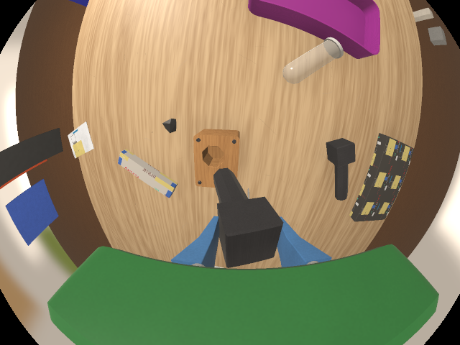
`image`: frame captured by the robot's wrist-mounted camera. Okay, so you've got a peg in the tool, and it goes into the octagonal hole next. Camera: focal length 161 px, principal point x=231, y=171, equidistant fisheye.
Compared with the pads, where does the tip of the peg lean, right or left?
Left

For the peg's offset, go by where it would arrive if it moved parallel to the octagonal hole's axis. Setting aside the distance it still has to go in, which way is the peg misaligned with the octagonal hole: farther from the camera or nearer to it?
Farther

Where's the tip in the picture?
x=223, y=177

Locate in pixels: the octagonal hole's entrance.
x=212, y=156

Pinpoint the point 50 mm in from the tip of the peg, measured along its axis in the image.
x=236, y=207

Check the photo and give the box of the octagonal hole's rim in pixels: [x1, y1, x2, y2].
[202, 146, 223, 166]

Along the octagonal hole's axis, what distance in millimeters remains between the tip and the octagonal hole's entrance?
Hard to tell from this far: about 6 to 25 mm. A closer look would help.

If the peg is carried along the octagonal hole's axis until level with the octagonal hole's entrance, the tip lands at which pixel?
x=225, y=170

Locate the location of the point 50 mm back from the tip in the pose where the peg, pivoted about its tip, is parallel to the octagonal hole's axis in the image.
x=217, y=207

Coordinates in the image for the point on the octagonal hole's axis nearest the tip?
x=209, y=162
